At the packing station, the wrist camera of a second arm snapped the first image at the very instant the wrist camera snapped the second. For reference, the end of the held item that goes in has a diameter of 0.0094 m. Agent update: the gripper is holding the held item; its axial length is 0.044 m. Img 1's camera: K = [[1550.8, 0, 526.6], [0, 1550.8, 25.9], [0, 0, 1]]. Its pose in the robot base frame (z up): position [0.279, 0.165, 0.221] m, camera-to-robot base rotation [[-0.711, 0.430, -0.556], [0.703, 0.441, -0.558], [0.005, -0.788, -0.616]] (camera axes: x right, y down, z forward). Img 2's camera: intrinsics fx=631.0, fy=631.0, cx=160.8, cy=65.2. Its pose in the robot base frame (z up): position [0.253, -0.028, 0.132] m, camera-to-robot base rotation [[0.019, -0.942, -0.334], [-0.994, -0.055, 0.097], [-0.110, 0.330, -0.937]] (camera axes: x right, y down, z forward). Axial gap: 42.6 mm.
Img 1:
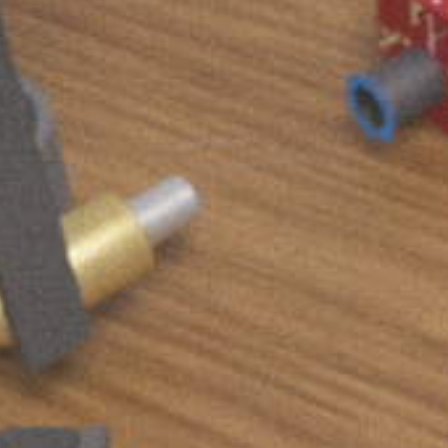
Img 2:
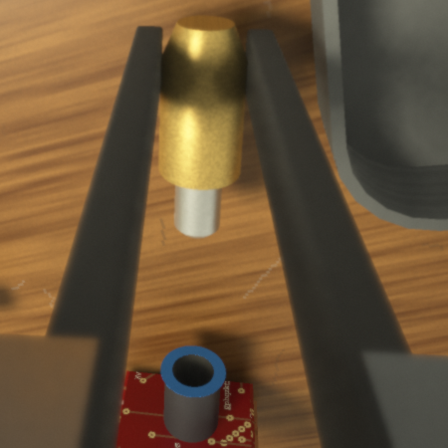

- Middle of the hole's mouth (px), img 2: [193, 370]
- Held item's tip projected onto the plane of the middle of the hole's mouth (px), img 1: [369, 89]
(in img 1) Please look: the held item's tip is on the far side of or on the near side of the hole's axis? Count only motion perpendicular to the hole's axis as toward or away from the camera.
Near side
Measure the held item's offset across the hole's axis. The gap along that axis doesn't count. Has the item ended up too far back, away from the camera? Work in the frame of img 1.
No
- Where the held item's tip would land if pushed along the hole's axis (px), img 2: [189, 388]
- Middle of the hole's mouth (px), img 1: [369, 107]
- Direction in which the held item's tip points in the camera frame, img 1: [0.71, -0.43, 0.56]
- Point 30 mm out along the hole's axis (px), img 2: [198, 264]
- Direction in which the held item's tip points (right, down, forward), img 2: [-0.02, 0.94, 0.33]
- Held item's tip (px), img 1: [191, 193]
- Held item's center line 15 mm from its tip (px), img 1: [122, 234]
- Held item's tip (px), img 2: [196, 229]
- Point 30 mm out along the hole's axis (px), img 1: [248, 179]
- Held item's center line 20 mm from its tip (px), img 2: [200, 141]
